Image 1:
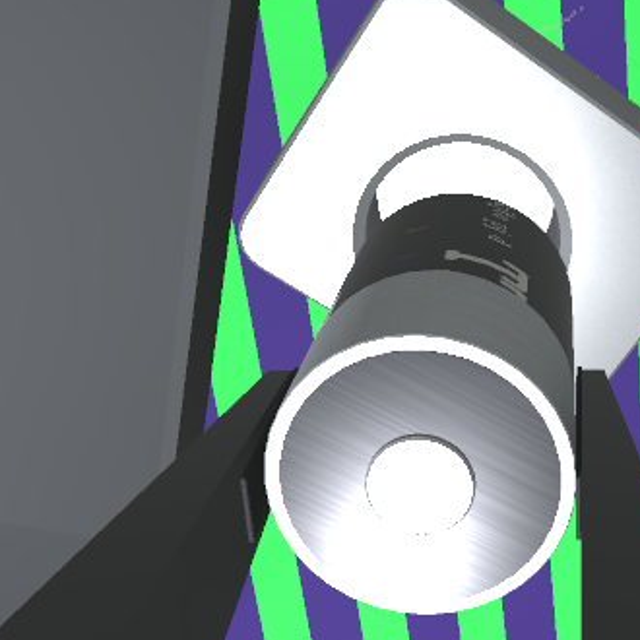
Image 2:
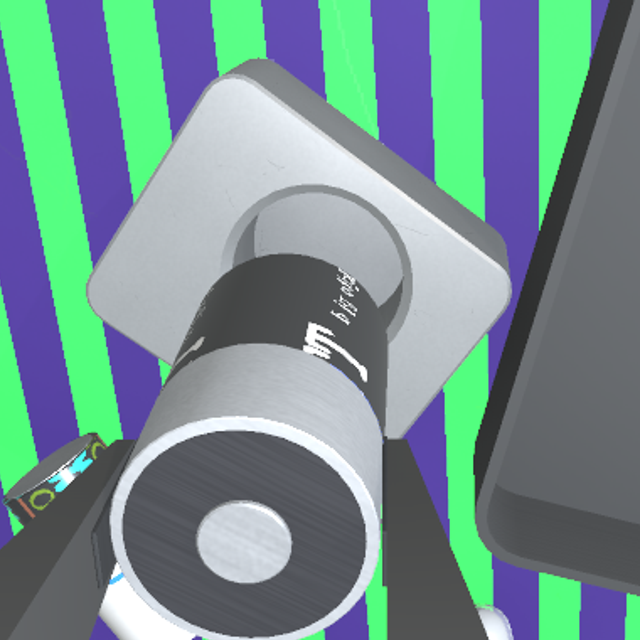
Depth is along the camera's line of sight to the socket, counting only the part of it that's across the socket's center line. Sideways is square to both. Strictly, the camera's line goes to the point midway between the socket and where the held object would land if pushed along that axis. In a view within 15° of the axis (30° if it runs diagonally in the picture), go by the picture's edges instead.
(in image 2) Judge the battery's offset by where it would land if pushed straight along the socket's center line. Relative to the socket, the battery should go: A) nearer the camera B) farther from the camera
A

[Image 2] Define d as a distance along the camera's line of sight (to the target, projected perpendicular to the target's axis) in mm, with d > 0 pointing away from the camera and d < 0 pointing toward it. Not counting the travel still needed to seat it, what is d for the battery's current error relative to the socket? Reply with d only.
1.9

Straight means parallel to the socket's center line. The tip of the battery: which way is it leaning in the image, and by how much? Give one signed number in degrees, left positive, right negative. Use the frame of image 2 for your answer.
4°

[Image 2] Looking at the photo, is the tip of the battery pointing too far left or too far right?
It's pointing too far left.

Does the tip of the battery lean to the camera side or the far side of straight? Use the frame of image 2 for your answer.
It leans to the camera side, by 2°.

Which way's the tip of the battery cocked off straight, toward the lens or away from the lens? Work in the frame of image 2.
Toward
